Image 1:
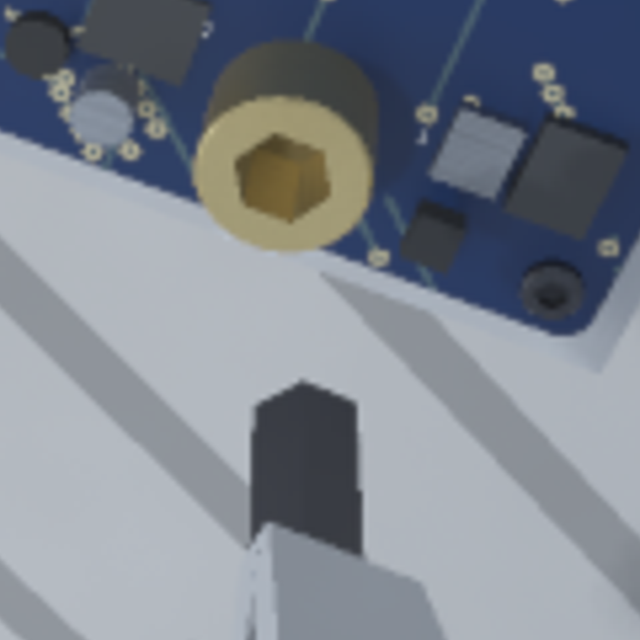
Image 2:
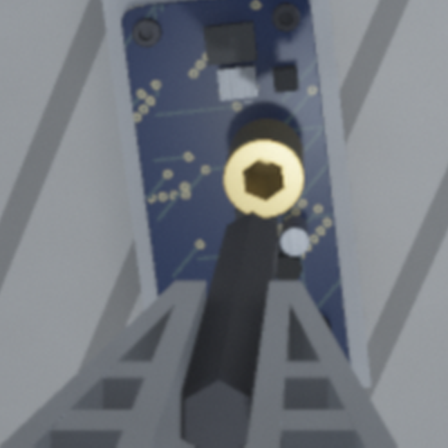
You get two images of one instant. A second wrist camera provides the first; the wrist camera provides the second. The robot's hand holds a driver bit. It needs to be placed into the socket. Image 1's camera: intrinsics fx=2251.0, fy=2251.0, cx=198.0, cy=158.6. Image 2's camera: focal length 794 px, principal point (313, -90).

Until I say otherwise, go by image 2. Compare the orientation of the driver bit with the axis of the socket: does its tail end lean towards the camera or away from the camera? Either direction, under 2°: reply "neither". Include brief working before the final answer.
If it were straight, the driver bit would be seen about 28° from end-on
It's seen about 23° from end-on
Its tail end leans 28 - 23 = 5° towards the camera, so its tip points away from the camera
Answer: Towards

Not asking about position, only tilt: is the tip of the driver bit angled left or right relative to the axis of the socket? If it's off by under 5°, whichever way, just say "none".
none

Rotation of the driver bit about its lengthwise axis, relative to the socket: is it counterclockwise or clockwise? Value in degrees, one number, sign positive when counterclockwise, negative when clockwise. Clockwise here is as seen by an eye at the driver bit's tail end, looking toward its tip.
-6

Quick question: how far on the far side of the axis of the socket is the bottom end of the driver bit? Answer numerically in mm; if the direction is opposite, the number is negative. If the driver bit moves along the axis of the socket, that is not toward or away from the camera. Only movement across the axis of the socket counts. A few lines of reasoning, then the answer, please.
Image 2: tip at (252, 238), socket at (263, 179)
Image 1: tip at (306, 423), socket at (282, 178)
Let g be the gap along the axis, d the offset away from image 2's camera, and s the offset to the right in image 2
s ≈ -0.8 mm
In image 2 it looks 9.0 mm out along the axis: 0.41 g + 0.91 d = 9.0
In image 1 it looks 18.5 mm out along the axis: 0.5 g - 0.35 d + 0.79 s = 18.5
Solving: g = 34.4 mm, d = -5.6 mm
Answer: -5.6

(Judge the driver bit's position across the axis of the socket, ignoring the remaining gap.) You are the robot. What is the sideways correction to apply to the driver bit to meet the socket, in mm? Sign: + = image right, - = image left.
+0.8 mm
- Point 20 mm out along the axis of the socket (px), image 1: (260, 296)
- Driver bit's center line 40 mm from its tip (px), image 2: (224, 390)
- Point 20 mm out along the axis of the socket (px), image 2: (258, 227)
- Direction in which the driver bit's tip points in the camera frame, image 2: [0.00, 0.00, 1.00]
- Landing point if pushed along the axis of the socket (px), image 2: (263, 152)
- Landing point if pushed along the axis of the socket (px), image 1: (337, 203)

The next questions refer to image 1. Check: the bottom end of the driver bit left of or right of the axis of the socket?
Right

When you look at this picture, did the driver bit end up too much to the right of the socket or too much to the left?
right
